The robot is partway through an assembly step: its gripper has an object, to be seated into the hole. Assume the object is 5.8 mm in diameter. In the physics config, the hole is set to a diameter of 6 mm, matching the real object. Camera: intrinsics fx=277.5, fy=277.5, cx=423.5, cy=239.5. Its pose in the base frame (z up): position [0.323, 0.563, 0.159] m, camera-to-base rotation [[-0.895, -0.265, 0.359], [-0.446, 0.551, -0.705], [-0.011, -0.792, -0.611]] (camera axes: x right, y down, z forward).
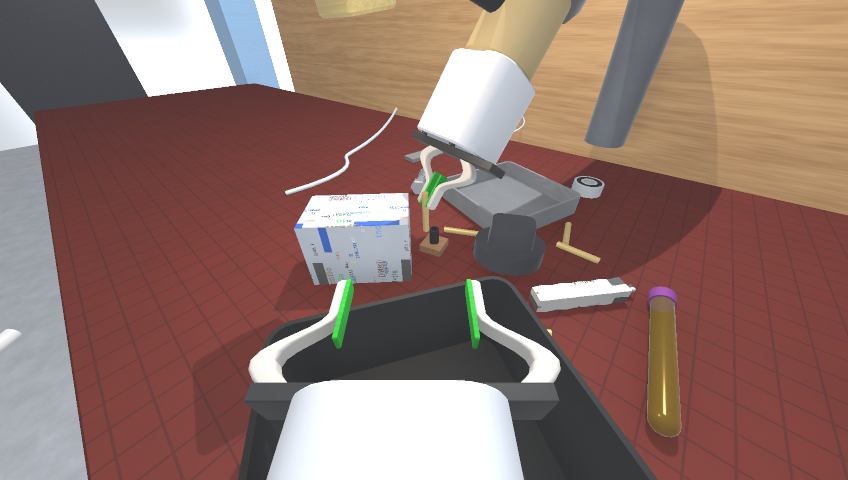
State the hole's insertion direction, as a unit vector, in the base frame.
[0.00, 0.00, -1.00]
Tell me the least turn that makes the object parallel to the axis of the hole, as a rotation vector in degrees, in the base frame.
[1, -1, 0]
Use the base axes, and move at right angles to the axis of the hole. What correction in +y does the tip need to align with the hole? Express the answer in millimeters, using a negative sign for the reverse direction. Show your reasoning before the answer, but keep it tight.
Move right ≈ 7.6 mm, along [-0.90, -0.43, 0.00]
Move away from the camera ≈ 5.7 mm, along [0.43, -0.90, 0.00]
y: 7.6 × -0.43 + 5.7 × -0.9 = -8.4 mm
Final answer: -8.4
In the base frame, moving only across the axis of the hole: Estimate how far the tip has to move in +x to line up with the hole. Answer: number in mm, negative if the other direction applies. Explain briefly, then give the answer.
Move right ≈ 7.6 mm, along [-0.90, -0.43, 0.00]
Move away from the camera ≈ 5.7 mm, along [0.43, -0.90, 0.00]
x: 7.6 × -0.9 + 5.7 × 0.43 = -4.4 mm
Final answer: -4.4
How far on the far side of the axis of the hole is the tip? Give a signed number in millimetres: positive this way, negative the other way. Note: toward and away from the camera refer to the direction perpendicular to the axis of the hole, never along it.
-5.7
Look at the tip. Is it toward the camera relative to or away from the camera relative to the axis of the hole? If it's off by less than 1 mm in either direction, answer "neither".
toward
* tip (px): (426, 229)
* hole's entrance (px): (434, 228)
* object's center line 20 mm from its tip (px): (425, 211)
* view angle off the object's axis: 54°
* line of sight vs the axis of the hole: 55°
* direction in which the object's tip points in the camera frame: [0.03, 0.78, 0.62]
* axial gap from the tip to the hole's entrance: 2.4 mm
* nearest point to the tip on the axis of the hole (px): (434, 226)
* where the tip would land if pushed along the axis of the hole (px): (426, 232)
